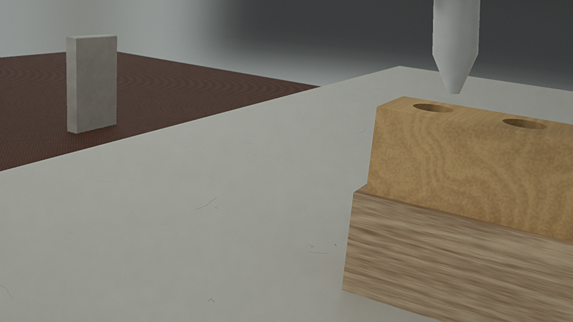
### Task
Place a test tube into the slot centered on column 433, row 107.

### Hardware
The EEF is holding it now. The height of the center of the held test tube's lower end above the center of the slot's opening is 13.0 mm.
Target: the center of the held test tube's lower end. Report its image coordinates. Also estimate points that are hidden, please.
[453, 93]
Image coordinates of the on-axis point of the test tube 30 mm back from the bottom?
[456, 20]
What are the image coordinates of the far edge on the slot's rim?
[434, 104]
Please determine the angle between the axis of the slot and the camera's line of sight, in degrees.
80°
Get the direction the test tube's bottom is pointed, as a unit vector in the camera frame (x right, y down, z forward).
[0.03, 0.97, 0.22]
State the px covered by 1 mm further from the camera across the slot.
0.4
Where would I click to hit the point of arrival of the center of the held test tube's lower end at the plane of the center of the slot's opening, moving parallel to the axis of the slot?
[449, 123]
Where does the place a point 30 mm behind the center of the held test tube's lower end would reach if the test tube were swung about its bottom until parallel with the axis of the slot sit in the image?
[465, 20]
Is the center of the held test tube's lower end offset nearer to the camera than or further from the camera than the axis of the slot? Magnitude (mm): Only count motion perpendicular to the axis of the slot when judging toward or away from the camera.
Unclear from this view: somewhere between 36.0 mm nearer and 24.0 mm nearer. I'd look again from closer, or from another side.
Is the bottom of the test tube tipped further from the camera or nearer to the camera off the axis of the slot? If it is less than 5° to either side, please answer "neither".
neither
